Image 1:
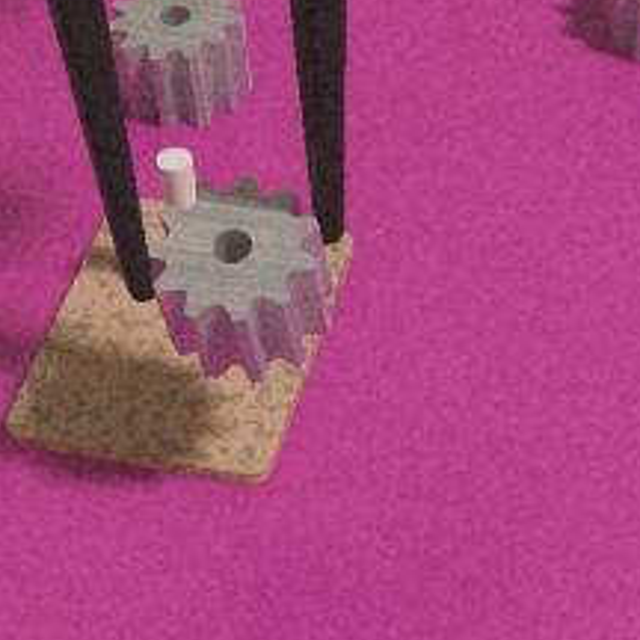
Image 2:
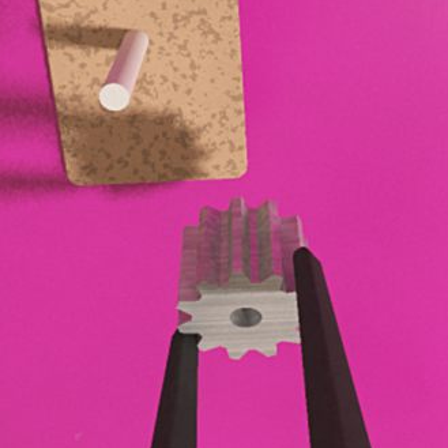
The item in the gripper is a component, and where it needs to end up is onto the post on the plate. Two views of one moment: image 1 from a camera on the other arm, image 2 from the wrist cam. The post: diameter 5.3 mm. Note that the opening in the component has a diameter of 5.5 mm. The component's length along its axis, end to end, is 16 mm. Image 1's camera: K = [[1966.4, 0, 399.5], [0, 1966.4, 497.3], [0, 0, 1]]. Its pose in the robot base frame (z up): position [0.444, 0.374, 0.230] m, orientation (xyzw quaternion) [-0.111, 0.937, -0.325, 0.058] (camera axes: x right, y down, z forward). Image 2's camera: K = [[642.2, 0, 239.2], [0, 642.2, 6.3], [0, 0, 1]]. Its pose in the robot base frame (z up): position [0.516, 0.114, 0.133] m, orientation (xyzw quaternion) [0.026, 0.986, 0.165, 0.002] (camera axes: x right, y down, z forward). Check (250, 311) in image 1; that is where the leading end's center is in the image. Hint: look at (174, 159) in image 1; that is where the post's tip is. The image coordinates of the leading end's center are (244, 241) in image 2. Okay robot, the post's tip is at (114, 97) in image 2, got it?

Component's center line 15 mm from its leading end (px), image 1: (233, 249)
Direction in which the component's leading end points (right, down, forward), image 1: [0.09, 0.46, 0.88]
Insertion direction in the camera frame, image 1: [0.04, 0.62, 0.78]
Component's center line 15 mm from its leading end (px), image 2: (245, 313)
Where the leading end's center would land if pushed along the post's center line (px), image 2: (244, 232)
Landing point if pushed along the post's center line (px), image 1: (252, 323)
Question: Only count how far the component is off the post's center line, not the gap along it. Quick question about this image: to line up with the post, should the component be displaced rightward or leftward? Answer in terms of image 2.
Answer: It should be displaced leftward.
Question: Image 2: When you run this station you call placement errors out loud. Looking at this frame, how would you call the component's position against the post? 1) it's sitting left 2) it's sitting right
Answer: 2
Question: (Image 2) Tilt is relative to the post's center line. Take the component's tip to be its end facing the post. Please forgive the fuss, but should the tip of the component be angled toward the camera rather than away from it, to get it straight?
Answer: No
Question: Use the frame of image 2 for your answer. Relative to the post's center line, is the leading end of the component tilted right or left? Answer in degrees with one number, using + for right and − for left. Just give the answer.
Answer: -2
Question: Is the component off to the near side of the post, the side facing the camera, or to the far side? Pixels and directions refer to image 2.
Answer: far
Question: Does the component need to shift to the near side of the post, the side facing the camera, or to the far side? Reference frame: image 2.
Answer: near
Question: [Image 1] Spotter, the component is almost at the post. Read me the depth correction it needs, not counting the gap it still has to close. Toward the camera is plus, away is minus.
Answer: -36.4 mm
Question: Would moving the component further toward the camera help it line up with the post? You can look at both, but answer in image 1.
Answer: No
